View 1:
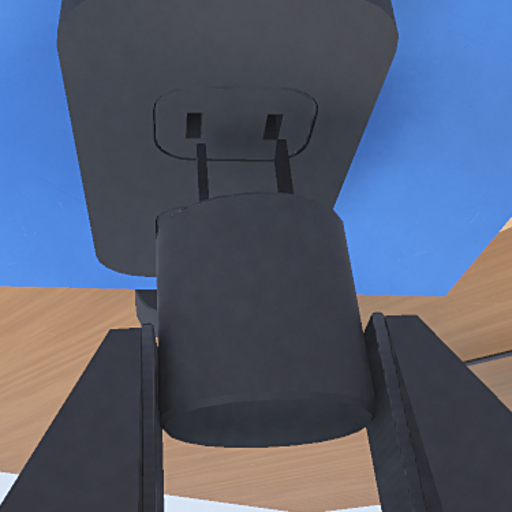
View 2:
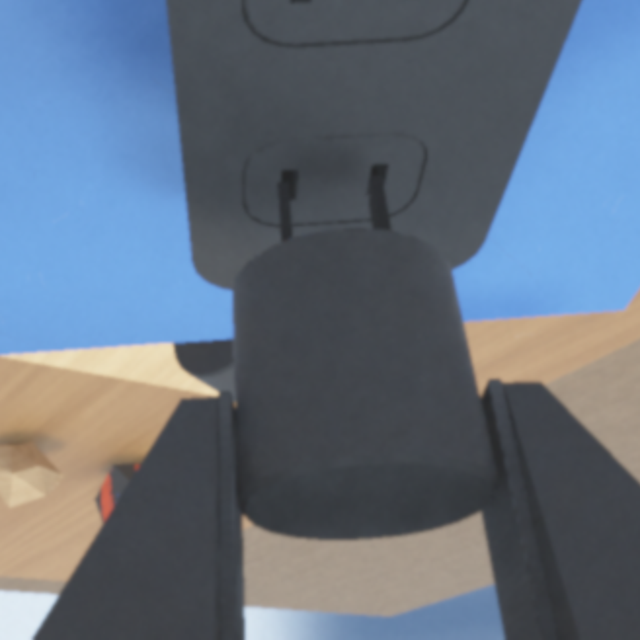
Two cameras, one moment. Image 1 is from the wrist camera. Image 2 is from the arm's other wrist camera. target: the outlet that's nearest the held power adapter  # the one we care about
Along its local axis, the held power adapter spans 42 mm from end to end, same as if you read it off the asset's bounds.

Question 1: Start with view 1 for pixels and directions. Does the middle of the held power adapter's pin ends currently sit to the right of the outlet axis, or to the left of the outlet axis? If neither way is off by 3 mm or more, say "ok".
ok
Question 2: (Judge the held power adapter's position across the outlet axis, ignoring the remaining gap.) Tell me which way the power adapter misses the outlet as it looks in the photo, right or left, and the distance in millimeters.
Right, 1 millimeter
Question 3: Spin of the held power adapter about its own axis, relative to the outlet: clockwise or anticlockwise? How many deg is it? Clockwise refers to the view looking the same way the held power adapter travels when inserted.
3° anticlockwise
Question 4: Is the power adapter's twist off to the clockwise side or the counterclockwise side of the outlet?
counterclockwise
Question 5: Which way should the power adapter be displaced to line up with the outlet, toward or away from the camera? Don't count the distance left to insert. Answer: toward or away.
toward
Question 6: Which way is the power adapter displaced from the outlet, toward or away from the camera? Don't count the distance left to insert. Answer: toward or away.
away
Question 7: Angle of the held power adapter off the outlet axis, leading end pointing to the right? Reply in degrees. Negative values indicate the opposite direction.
-2
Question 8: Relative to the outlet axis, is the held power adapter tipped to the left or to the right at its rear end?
right
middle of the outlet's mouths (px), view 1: (233, 126)
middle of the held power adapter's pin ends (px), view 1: (240, 150)
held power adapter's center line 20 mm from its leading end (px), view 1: (251, 265)
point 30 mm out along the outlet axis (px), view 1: (239, 304)
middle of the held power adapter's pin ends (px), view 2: (329, 190)
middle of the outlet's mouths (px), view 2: (333, 182)
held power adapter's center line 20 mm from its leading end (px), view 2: (344, 320)
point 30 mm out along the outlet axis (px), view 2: (368, 378)
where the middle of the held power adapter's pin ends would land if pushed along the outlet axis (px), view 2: (325, 173)
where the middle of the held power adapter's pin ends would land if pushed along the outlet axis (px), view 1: (239, 134)
